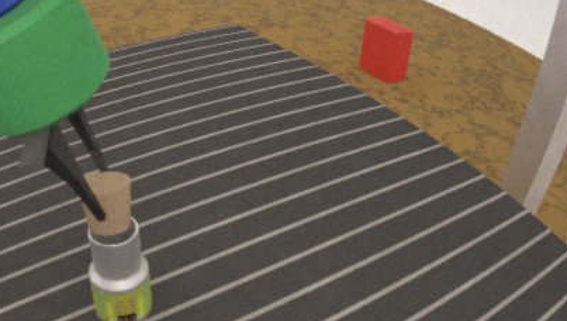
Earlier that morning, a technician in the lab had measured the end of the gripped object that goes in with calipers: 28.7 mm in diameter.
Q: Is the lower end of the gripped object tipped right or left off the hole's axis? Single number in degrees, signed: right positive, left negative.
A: -1
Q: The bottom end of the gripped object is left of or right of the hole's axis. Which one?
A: left
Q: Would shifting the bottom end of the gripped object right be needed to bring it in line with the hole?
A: yes
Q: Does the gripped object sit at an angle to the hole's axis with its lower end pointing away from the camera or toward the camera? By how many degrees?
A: toward, 10°
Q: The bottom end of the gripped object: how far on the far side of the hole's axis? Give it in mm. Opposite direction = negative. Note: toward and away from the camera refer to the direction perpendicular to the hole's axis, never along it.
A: -1.6
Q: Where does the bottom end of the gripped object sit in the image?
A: [109, 224]
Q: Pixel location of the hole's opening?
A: [112, 228]
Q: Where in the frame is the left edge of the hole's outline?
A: [89, 232]
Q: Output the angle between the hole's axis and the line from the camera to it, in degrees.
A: 50°
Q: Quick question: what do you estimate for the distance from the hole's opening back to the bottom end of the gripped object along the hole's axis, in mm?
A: 5.1 mm
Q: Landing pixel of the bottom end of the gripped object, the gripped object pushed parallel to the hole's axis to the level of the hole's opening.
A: [110, 230]
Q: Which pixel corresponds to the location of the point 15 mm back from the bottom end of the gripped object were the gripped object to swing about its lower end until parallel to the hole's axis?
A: [106, 205]
